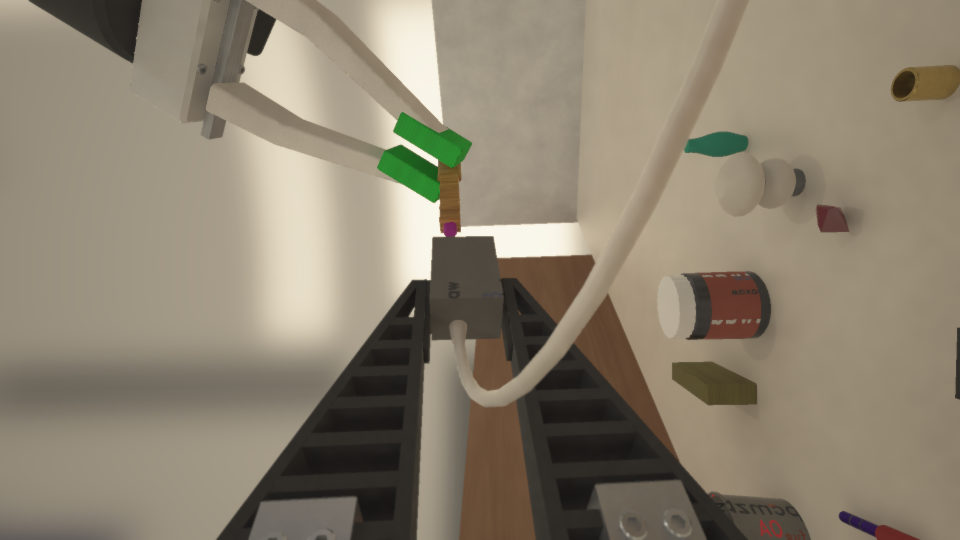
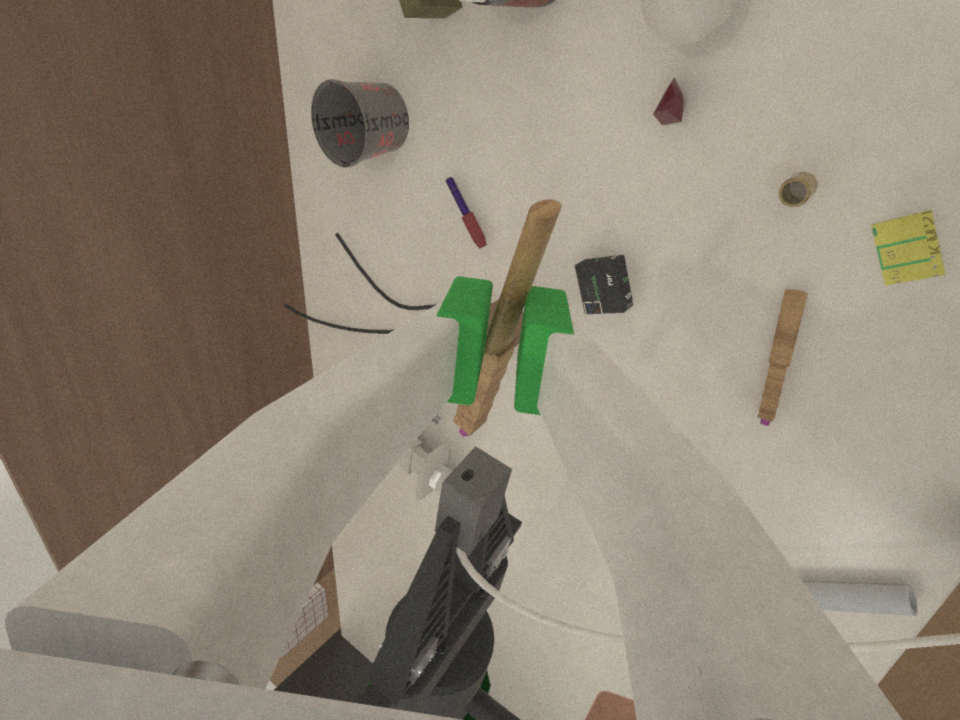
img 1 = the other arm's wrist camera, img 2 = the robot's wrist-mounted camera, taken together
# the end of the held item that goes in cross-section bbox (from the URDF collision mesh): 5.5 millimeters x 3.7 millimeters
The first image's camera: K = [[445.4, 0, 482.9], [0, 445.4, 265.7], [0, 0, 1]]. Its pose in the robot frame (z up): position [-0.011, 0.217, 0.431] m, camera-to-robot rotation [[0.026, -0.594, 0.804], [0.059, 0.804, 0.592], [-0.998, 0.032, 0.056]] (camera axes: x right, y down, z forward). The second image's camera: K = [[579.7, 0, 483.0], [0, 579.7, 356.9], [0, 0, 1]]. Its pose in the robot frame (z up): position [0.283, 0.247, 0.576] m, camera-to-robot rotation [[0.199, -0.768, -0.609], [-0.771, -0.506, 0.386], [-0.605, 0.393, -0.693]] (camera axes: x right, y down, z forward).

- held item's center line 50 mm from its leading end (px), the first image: (449, 171)
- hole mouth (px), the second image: (468, 474)
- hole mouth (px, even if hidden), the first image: (456, 261)

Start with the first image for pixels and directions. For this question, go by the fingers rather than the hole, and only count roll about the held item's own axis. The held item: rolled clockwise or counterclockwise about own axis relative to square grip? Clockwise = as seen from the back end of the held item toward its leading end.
clockwise

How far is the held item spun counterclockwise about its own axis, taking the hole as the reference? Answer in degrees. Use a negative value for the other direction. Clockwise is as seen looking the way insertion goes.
-4
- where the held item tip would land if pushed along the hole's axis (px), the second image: (458, 473)

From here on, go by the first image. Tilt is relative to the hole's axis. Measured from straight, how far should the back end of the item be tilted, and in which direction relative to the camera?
6°, away from the camera

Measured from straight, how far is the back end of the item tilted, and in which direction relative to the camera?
6°, toward the camera

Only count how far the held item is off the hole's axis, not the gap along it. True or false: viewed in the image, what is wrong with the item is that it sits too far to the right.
False

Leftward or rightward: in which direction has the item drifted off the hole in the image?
Leftward
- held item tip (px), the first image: (450, 233)

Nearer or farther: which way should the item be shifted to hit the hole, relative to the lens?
Nearer

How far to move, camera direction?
3 mm toward the camera.
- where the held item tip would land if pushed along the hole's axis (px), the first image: (450, 268)
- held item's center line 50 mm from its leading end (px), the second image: (504, 324)
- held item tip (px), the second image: (466, 430)
